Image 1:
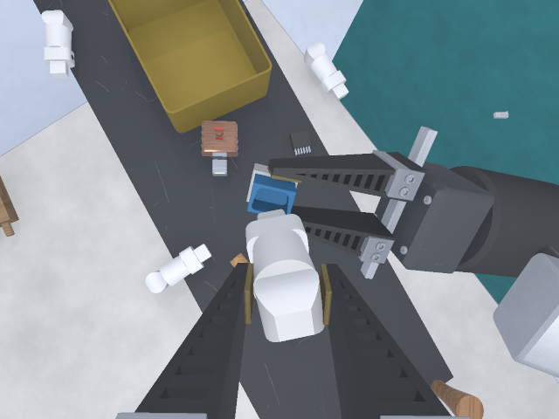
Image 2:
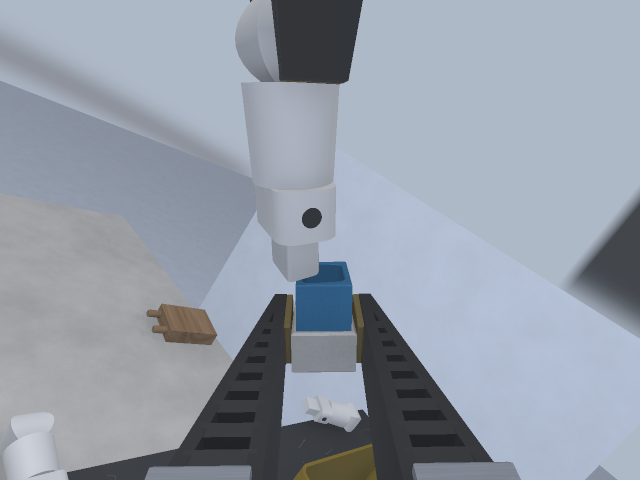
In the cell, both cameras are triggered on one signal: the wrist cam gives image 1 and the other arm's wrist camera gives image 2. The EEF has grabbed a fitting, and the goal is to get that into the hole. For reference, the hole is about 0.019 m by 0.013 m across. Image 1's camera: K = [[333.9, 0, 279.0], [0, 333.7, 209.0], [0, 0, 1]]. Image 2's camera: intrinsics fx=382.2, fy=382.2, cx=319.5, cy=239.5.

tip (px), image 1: [271, 219]
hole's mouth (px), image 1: [271, 202]
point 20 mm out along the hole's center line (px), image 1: [269, 219]
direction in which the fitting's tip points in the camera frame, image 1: [-0.12, -0.46, 0.88]
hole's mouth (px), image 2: [323, 272]
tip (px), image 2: [295, 268]
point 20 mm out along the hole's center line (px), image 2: [323, 210]
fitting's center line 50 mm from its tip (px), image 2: [291, 98]
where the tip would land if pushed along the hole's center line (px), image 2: [295, 274]
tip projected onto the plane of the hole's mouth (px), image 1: [272, 217]
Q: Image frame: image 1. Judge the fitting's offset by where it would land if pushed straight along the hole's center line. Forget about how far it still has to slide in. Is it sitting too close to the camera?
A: No
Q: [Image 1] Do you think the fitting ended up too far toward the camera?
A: No
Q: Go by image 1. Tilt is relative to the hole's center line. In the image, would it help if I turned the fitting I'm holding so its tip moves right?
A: Yes
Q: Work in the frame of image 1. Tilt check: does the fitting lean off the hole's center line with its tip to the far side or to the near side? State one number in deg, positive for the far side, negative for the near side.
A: -2
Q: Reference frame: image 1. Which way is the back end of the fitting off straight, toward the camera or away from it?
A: Away from the camera, by 2°.
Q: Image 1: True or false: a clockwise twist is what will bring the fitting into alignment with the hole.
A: True
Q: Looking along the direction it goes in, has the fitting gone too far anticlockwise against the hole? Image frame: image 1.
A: Yes
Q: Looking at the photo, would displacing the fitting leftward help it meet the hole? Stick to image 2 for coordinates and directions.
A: No
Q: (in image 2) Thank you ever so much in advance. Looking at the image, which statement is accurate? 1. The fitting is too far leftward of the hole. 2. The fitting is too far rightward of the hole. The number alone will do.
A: 1
